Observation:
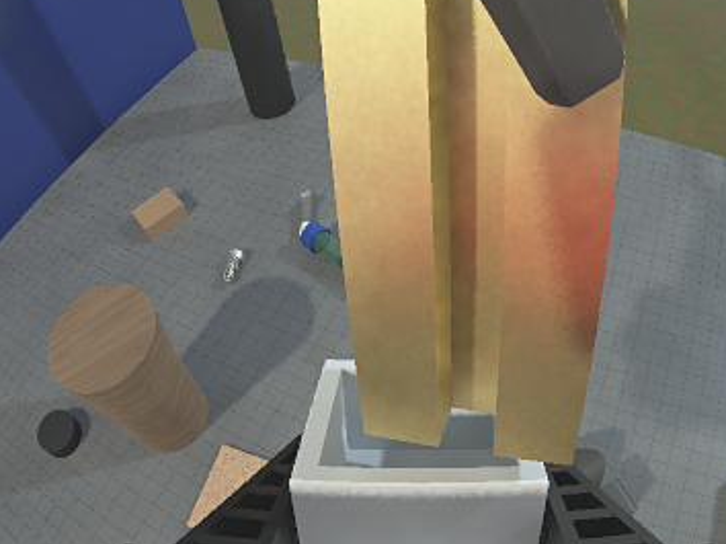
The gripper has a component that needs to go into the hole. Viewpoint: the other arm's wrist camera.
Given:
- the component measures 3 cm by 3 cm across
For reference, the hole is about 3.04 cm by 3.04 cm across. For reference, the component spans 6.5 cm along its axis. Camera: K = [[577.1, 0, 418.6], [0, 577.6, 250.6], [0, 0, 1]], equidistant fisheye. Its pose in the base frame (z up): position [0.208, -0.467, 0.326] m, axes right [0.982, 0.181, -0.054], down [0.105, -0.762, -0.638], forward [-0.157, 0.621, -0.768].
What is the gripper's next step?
Tilt the component's tail end 10° away from the camera, pivoting on its tip. Twist it 16° counterclockwise, as seen from its tail end. Move the component 10.7 mm left and 3.4 mm away from the camera. Then slide it straight in.
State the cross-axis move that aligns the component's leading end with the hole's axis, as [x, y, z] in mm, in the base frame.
[-11.0, 1.5, -1.6]
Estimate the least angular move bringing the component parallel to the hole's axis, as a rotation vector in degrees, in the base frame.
[-10, 0, -1]
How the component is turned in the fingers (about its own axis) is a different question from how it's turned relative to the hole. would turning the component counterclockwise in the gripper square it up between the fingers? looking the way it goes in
yes
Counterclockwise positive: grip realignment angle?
+26°
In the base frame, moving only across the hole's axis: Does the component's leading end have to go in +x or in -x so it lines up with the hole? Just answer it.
-x
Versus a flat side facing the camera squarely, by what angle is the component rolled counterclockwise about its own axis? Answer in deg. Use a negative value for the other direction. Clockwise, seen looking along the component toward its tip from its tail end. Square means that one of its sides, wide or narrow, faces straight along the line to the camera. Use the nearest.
-9
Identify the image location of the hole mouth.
(419, 412)
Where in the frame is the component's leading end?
(484, 383)
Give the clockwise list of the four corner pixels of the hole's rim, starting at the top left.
(341, 368), (496, 368), (520, 466), (318, 466)
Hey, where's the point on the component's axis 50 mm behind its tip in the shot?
(490, 59)
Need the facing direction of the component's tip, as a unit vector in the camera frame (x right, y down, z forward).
[0.04, 0.88, 0.46]
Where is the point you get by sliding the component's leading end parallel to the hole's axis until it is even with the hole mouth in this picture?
(482, 425)
